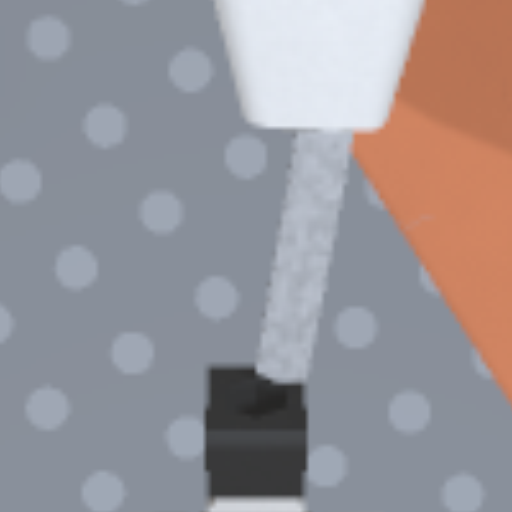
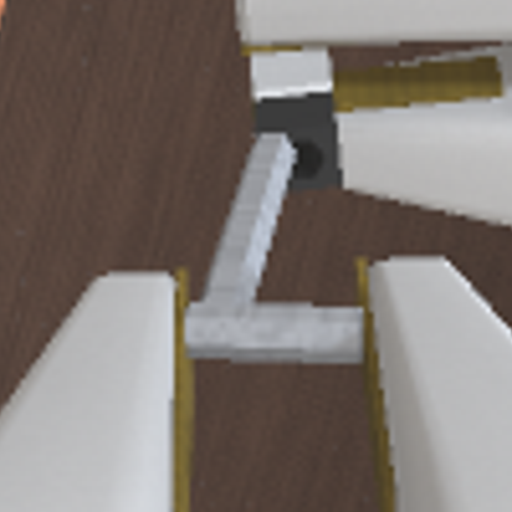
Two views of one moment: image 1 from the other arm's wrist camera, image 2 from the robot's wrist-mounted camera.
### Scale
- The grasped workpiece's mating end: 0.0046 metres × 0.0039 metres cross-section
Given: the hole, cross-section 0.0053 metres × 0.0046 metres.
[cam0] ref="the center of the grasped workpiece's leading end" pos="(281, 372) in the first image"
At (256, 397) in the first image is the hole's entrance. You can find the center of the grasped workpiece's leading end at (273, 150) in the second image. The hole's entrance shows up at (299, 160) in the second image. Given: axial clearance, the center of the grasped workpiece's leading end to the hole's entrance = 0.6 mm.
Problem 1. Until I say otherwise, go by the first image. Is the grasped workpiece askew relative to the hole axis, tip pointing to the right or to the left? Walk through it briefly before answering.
Tip at (281, 372)
10 mm back along its center line: (303, 251)
If it were straight, that would be at (282, 259)
The difference has a component of 20.9 px to the right
At about 13.72 px/mm, that's 20.9 / 13.72 = 1.5 mm
Its tail end leans asin(1.5 / 10) = 9° that way, so its tip points to the left
So: Left
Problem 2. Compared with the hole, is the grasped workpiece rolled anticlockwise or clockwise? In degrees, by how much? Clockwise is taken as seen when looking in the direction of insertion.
Clockwise, 3°
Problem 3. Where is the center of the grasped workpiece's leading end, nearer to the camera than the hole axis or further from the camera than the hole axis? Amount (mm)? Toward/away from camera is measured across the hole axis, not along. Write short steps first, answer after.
The first image: tip at (281, 372), hole at (256, 397)
The second image: tip at (273, 150), hole at (299, 160)
Let g be the gap along the axis, d the offset away from the first image's camera, and s the offset to the right in the first image
s ≈ 1.9 mm
In the first image it looks 1.9 mm out along the axis: 0.81 g + 0.58 d - 0.01 s = 1.9
In the second image it looks -2.5 mm across the axis (right is positive): -1.0 d - 0.02 s = -2.5
Solving: g = 0.6 mm, d = 2.5 mm
So: Further, 2.5 mm
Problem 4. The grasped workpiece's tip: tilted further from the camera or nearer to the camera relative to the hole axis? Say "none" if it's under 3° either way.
Nearer
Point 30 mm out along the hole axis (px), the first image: (256, 14)
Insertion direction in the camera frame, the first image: [0.00, 0.79, 0.61]
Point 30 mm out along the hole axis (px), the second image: (316, 358)
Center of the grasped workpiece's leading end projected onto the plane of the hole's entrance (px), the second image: (273, 147)
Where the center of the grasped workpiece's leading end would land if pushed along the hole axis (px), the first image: (281, 378)
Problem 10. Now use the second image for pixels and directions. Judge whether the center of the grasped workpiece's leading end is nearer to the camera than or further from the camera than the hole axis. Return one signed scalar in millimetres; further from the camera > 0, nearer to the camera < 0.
-1.8
